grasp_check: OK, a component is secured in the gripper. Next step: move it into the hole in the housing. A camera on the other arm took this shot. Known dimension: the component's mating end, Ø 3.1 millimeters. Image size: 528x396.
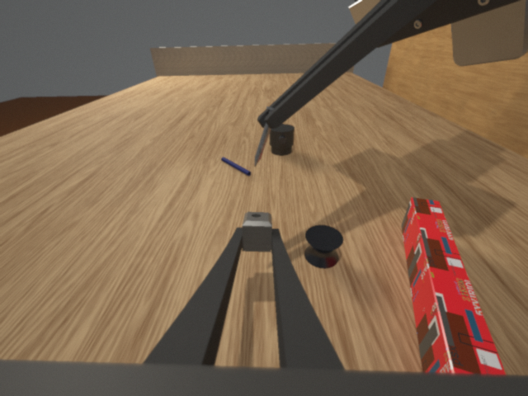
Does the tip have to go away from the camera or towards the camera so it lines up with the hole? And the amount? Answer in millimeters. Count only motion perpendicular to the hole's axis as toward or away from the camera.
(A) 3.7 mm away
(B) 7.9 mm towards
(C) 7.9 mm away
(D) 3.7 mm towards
A
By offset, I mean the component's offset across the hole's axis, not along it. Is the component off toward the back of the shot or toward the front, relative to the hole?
Toward the front
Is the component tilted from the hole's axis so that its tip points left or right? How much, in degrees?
left, 16.8°
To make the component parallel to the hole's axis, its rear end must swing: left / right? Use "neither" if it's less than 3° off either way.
left
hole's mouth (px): (256,215)
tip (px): (254,166)
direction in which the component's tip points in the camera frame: [-0.32, 0.91, 0.27]
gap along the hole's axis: 26.5 mm
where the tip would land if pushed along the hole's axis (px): (253,218)
